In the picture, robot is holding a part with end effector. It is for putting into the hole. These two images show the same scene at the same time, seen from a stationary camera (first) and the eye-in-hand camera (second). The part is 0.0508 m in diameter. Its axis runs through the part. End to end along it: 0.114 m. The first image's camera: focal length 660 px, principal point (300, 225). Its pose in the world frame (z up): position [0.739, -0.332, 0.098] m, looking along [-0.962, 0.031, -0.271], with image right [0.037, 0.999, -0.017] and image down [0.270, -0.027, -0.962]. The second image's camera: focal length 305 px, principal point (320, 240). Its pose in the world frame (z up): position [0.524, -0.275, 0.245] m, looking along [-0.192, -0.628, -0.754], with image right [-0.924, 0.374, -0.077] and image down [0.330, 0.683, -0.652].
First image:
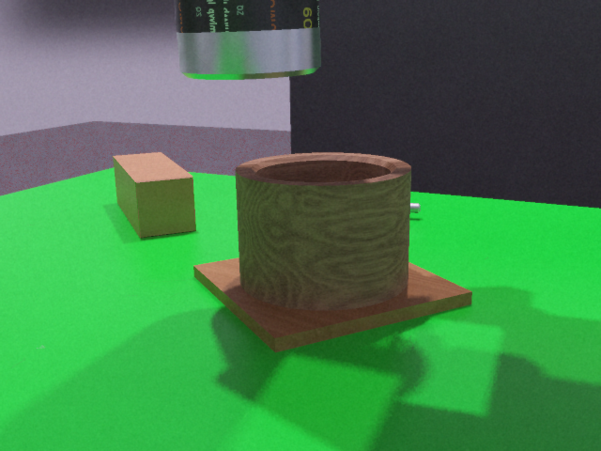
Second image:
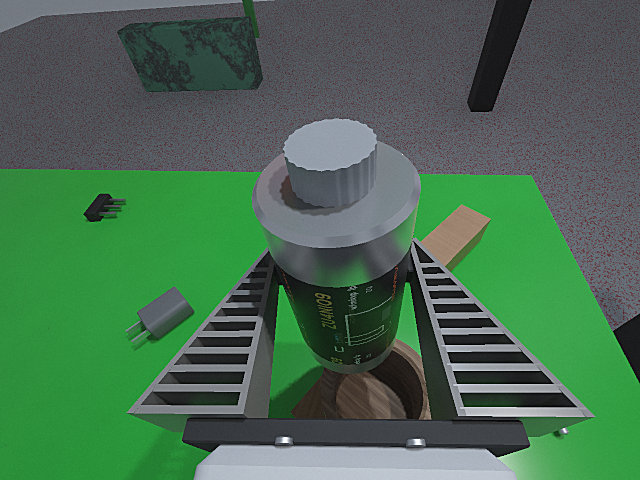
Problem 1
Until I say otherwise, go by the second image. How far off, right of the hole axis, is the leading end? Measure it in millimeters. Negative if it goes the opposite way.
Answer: -19

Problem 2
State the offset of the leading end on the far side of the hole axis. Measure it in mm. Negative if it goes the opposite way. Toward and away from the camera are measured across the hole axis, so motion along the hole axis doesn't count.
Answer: 19

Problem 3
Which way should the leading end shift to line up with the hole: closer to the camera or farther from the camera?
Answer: closer

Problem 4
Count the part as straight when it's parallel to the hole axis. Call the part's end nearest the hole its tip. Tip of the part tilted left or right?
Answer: Right

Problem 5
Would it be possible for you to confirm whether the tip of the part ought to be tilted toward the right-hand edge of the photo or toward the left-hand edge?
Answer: It ought to be tilted toward the left-hand edge.
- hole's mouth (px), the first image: (322, 167)
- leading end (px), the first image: (251, 73)
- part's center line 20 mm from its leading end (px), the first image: (248, 15)
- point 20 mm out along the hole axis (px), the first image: (322, 115)
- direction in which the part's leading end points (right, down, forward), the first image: [0.03, 0.95, 0.31]
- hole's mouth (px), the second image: (377, 388)
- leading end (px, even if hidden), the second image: (349, 327)
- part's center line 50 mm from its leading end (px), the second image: (343, 275)
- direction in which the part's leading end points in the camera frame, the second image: [0.12, 0.65, 0.75]
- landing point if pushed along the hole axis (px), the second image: (349, 351)
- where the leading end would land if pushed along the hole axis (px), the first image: (254, 171)

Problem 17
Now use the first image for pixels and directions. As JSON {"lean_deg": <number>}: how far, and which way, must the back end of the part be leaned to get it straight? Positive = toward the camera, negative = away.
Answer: {"lean_deg": -2.2}

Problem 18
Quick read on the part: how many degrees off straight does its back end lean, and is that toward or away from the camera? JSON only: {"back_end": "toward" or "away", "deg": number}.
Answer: {"back_end": "toward", "deg": 2.2}

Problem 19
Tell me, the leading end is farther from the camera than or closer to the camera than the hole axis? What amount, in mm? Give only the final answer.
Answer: closer, 6 mm

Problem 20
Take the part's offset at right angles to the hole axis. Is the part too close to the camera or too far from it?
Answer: Too close
